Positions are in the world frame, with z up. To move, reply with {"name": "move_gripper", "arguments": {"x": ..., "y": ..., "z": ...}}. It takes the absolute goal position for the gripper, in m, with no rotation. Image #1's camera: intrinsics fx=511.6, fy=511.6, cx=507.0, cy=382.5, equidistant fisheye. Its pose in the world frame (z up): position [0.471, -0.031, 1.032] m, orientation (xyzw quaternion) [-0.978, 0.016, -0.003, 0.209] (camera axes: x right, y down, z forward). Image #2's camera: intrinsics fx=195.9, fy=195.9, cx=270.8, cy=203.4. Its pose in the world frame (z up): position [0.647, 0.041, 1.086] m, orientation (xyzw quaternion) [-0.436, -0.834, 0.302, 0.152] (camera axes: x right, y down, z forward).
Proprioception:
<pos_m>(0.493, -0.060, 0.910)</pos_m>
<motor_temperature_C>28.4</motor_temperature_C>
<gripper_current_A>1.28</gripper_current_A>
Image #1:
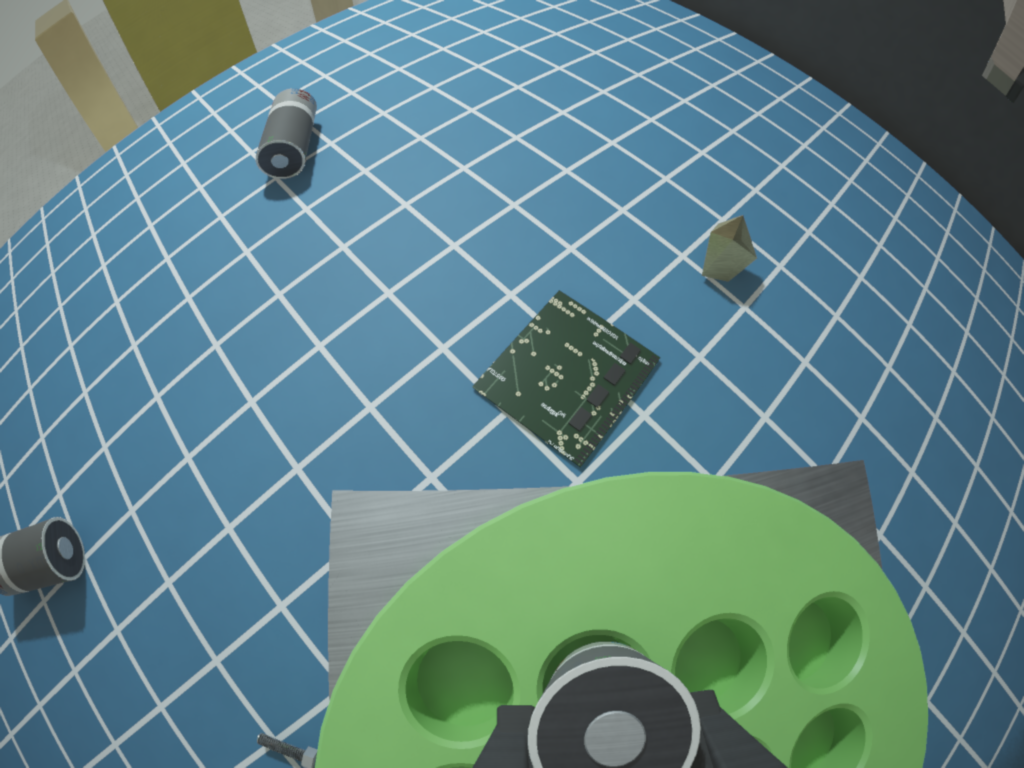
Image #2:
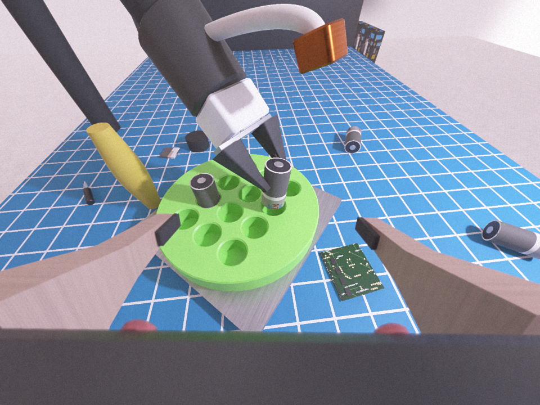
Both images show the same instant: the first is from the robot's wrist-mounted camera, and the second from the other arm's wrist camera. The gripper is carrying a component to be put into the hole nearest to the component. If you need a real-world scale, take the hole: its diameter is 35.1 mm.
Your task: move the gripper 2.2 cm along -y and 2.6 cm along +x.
{"name": "move_gripper", "arguments": {"x": 0.519, "y": -0.082, "z": 0.910}}
